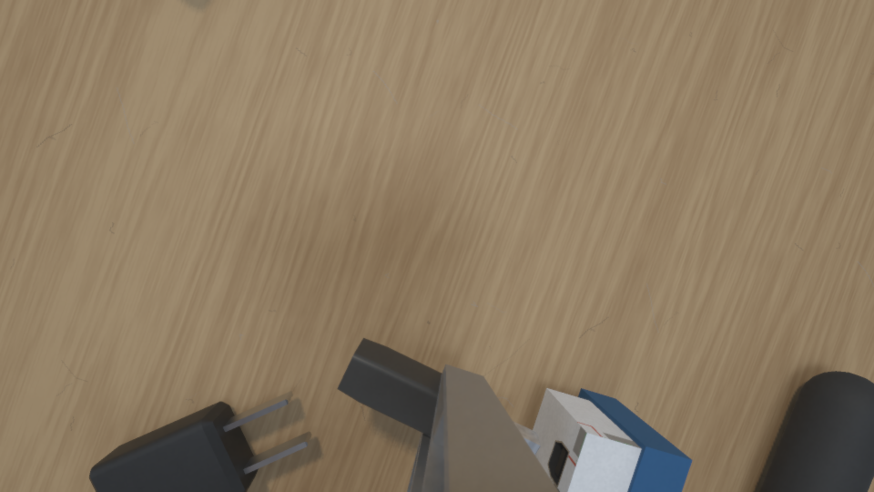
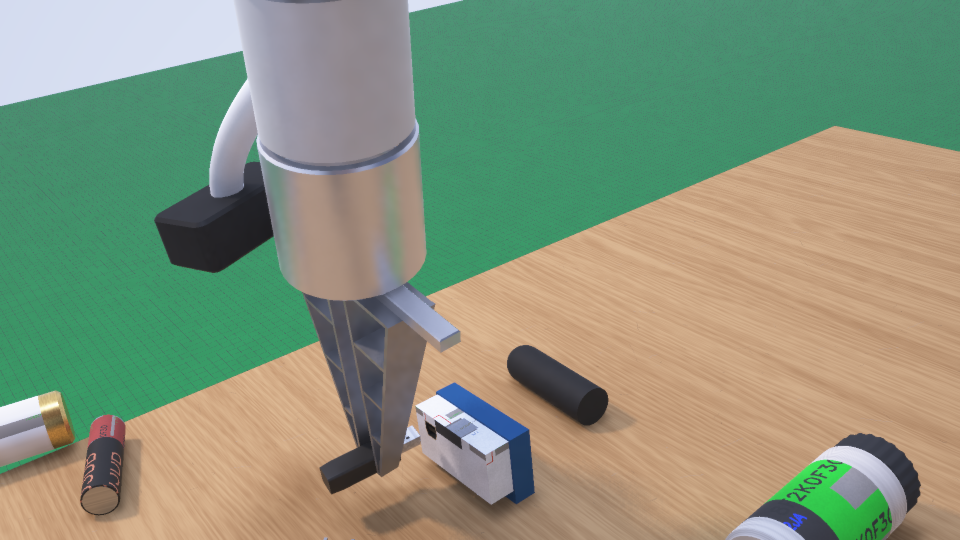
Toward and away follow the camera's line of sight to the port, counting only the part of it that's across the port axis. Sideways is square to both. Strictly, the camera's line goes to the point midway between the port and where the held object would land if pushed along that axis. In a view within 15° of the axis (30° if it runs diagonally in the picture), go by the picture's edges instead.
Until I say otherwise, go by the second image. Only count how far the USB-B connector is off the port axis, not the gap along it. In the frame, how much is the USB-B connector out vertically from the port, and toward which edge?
1 mm, toward the top edge
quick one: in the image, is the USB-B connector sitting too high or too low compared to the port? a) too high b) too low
a
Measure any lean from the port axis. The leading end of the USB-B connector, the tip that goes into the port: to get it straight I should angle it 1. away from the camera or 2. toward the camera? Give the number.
1
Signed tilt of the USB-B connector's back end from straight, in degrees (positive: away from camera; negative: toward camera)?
+9°
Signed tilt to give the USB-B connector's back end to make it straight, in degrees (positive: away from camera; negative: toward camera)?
-9°
